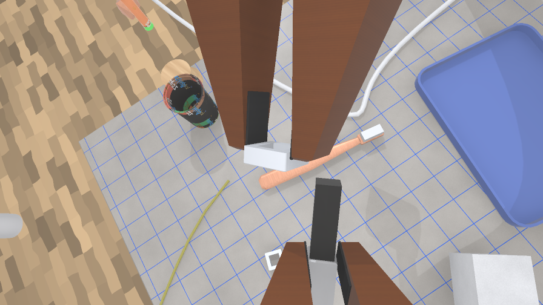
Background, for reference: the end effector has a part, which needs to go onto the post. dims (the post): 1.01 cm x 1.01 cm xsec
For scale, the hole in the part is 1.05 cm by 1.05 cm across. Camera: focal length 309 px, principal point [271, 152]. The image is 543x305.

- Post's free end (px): [328, 181]
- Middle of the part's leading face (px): [276, 163]
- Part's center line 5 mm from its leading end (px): [277, 149]
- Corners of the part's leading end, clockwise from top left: [242, 163], [270, 156], [309, 163], [285, 172]
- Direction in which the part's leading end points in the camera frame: [-0.05, 0.98, 0.19]
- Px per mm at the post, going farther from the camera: 0.7
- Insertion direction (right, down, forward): [-0.05, 0.98, 0.19]
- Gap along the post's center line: 10 mm
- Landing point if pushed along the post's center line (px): [275, 190]
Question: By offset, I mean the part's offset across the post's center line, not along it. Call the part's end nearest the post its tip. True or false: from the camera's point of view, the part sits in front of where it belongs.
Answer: True
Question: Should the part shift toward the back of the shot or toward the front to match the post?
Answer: Toward the back
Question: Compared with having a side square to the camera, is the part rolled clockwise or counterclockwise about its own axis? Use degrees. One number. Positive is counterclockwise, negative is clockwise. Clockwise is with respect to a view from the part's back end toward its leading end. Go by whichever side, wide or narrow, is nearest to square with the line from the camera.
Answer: -32
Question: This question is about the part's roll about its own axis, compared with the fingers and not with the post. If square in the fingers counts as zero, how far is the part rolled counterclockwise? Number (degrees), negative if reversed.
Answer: 0
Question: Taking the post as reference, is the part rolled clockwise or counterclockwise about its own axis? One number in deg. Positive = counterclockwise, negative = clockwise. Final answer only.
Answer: -25
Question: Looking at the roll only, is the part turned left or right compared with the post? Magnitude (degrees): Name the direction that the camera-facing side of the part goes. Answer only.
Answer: Left, 25°
